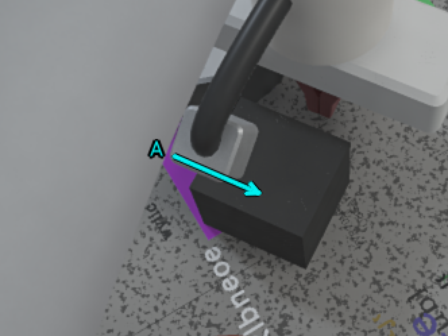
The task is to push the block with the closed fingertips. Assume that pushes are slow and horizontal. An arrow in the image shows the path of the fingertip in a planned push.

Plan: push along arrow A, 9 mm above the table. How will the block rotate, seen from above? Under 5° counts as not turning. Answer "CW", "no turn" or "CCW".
no turn
